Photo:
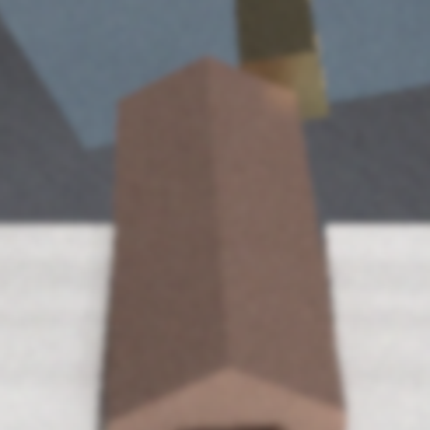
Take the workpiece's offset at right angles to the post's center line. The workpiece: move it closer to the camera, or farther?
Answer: Closer

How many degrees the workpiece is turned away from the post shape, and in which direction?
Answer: 11° clockwise

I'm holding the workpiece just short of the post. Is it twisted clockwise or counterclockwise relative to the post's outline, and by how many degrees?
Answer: Clockwise, 11 degrees.

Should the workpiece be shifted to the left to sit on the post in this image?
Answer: No
